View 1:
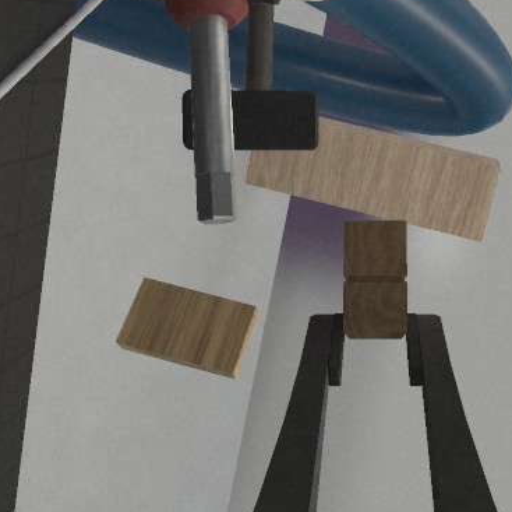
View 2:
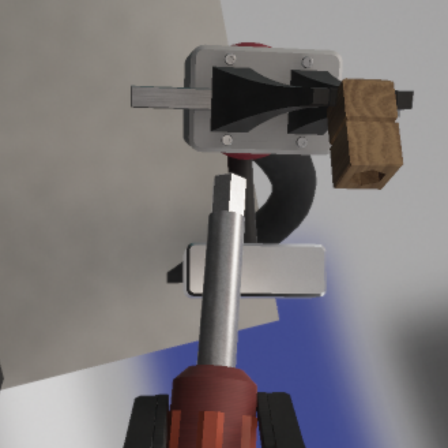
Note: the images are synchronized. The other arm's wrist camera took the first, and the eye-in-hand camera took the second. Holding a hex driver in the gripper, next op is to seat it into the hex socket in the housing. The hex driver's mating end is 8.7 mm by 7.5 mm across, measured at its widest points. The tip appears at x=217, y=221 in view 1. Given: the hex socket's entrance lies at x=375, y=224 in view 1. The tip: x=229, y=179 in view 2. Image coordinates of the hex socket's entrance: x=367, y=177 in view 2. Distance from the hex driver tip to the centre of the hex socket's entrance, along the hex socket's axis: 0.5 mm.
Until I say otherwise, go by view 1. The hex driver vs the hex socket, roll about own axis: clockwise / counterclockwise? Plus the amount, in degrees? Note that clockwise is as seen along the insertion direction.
0°

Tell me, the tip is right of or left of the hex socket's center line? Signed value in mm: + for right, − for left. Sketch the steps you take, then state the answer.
Tip at x=217, y=221, hex socket at x=375, y=224
Gap along the axis ≈ 0.5 mm
Pushed straight in, it lands at x=217, y=223
Its miss has a component of 157.8 px left
Scale that way ≈ 4.67 px/mm
Offset = 157.8 / 4.67 = 33.8 mm
So: -33.8

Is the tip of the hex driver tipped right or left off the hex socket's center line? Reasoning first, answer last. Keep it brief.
Tip at x=217, y=221
30 mm back along its center line: x=211, y=89
If it were straight, that would be at x=224, y=88
The difference has a component of 13.2 px left
At about 4.56 px/mm, that's 13.2 / 4.56 = 2.9 mm
Its tail end leans asin(2.9 / 30) = 6° that way, so its tip points right
So: right
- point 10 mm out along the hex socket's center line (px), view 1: x=375, y=179
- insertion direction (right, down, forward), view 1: [0.00, 0.98, -0.21]
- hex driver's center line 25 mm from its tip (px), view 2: x=222, y=278
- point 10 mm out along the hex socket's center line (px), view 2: x=370, y=216
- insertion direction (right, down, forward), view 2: [-0.02, -0.96, 0.29]
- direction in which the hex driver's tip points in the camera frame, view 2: [0.08, -0.95, 0.30]
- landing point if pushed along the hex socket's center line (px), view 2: x=229, y=177

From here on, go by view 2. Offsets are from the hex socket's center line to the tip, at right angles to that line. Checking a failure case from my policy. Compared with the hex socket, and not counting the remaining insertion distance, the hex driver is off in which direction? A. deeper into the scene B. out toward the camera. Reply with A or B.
B

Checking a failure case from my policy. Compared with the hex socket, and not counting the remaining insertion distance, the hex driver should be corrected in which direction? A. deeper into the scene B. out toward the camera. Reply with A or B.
A
